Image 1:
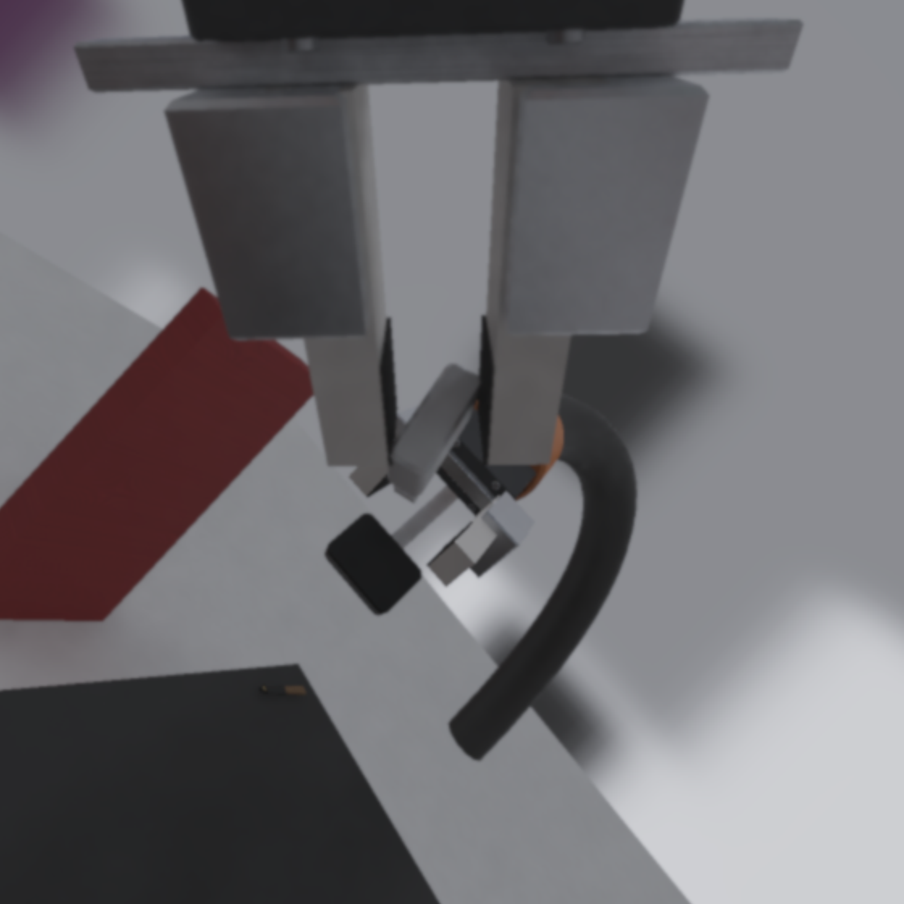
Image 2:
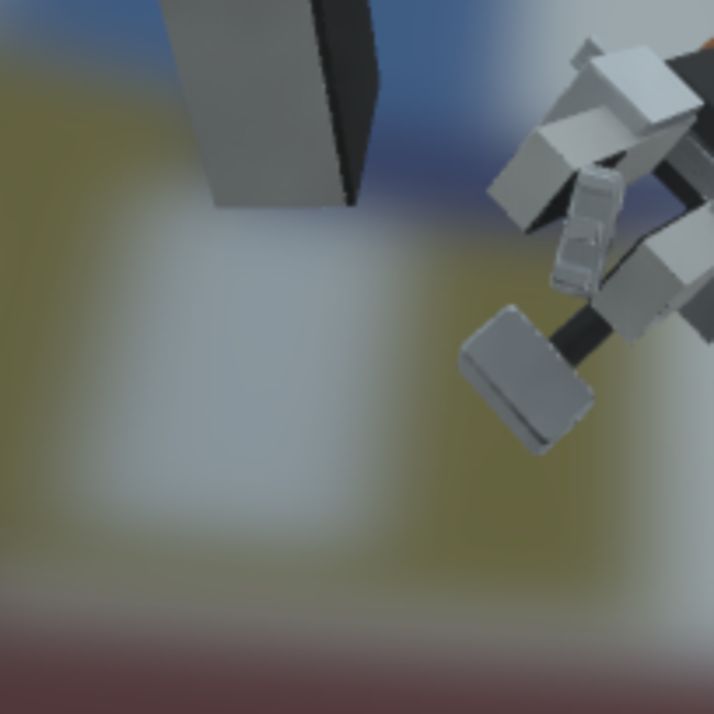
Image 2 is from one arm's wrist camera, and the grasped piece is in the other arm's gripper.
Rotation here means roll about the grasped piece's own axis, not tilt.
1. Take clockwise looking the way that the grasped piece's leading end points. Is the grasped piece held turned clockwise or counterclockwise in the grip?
clockwise
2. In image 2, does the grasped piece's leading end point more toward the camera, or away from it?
toward
